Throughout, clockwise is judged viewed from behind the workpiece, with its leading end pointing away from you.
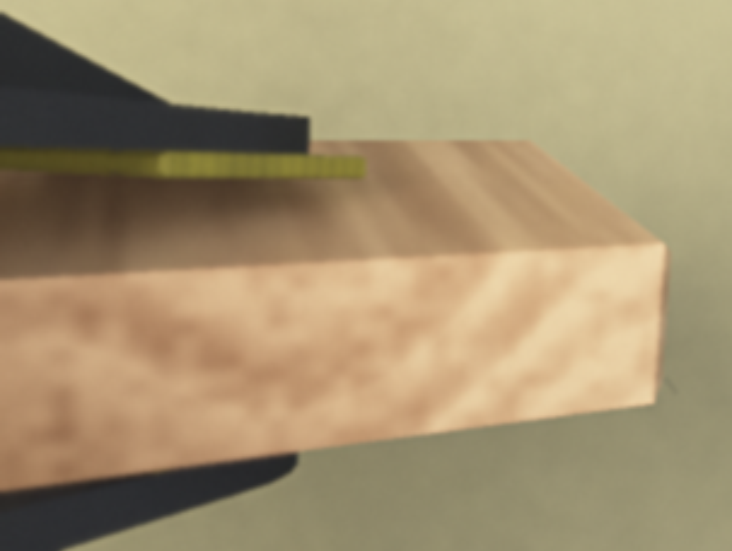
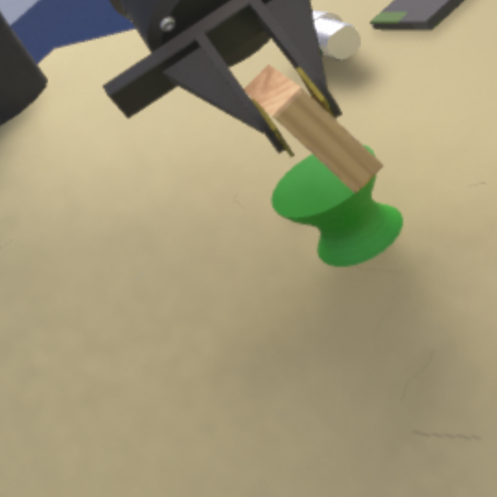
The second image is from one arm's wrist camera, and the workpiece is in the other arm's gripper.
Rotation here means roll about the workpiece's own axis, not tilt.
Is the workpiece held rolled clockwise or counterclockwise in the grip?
Clockwise

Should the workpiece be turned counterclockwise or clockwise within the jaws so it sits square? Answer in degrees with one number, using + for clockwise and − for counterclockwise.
-12

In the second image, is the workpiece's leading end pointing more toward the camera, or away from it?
Toward
